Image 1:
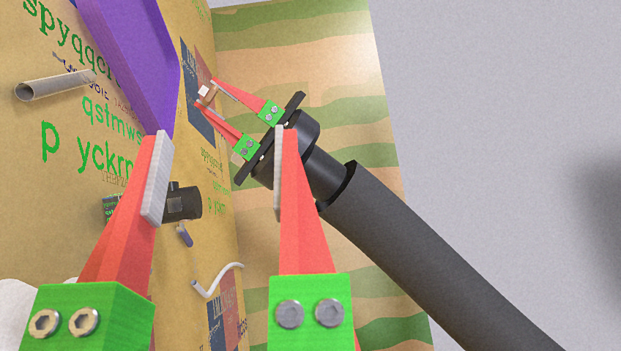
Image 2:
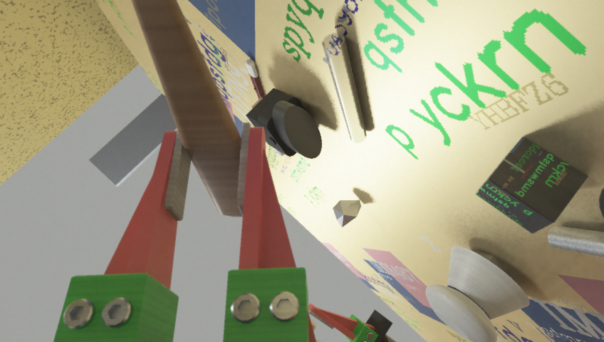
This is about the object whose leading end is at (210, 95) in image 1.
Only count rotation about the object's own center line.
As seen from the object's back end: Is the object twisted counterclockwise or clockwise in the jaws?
Clockwise

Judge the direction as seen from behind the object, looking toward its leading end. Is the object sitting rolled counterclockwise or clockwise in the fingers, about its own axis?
Clockwise

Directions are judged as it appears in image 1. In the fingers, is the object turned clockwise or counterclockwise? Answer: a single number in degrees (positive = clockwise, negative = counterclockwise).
-3

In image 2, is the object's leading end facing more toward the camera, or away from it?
Away
